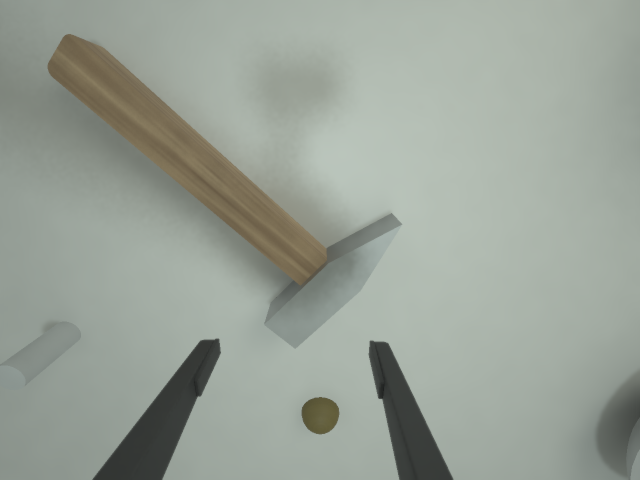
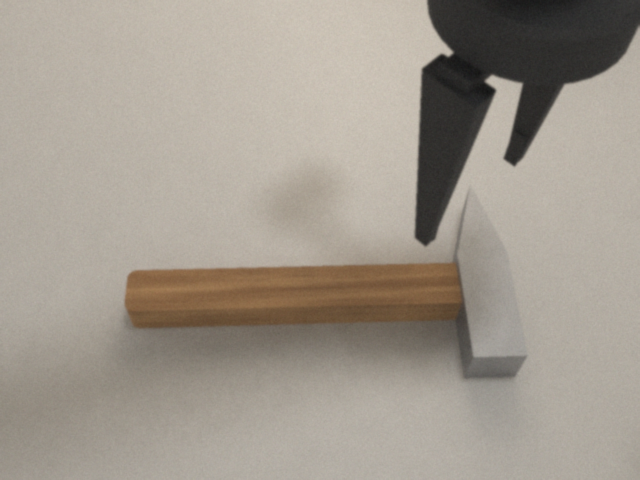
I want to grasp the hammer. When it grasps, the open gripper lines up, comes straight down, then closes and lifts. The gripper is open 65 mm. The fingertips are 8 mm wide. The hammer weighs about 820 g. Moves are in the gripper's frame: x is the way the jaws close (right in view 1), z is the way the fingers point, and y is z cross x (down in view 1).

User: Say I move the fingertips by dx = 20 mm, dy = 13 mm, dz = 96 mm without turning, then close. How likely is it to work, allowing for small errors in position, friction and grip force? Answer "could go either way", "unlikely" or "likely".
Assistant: could go either way

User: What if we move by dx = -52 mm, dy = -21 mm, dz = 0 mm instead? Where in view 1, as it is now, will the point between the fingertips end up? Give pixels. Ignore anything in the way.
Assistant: (169, 301)

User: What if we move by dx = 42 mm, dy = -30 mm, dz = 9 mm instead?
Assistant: (391, 277)
